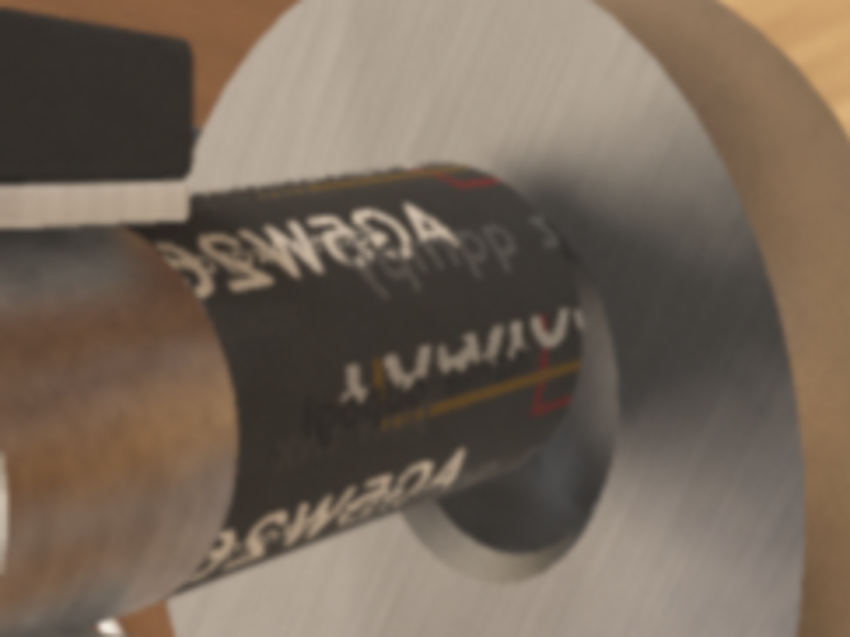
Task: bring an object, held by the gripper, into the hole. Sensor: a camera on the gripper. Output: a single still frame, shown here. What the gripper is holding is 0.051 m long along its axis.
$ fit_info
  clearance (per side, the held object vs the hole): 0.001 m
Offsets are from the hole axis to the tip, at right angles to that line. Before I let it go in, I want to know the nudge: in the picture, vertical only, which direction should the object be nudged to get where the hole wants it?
Down
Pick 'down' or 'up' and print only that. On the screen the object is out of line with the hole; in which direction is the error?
up
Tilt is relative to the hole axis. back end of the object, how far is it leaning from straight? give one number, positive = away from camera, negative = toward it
-11°
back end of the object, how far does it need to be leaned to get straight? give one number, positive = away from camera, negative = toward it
+11°
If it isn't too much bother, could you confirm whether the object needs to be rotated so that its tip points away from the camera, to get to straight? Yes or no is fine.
No
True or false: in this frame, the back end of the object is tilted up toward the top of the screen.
False
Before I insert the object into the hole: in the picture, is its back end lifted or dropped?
Dropped
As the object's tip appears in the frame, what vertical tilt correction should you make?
Tip tilted down
